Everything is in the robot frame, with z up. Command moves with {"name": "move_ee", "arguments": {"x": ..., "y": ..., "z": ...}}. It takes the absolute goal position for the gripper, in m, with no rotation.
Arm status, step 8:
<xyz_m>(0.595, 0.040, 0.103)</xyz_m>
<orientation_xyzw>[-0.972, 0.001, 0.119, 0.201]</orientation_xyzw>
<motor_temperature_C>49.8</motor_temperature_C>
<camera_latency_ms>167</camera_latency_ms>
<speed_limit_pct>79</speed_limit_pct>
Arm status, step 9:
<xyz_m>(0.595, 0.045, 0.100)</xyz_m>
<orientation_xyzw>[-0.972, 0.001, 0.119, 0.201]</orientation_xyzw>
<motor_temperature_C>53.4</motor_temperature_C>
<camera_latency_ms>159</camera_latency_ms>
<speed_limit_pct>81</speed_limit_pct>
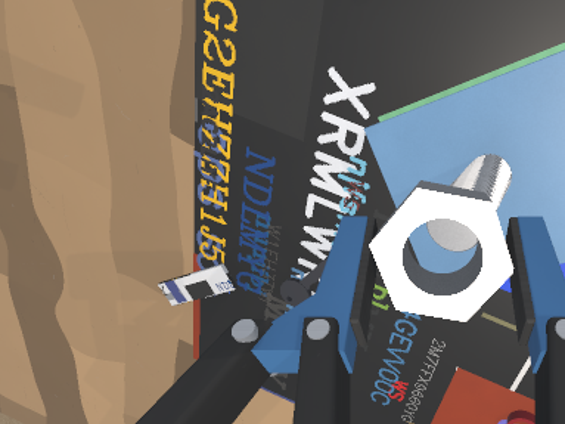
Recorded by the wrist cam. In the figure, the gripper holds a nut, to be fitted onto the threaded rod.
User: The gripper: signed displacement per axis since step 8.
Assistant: (0.000, 0.005, -0.003)

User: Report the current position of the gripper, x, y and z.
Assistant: (0.595, 0.045, 0.100)

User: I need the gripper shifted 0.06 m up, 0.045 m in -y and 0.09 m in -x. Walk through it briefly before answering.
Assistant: Now at (0.595, 0.045, 0.100)
Move by (-0.090, -0.045, 0.060)
x: 0.595 - 0.090 = 0.505
y: 0.045 - 0.045 = 0.000
z: 0.100 + 0.060 = 0.160
=> {"name": "move_ee", "arguments": {"x": 0.505, "y": 0.000, "z": 0.160}}
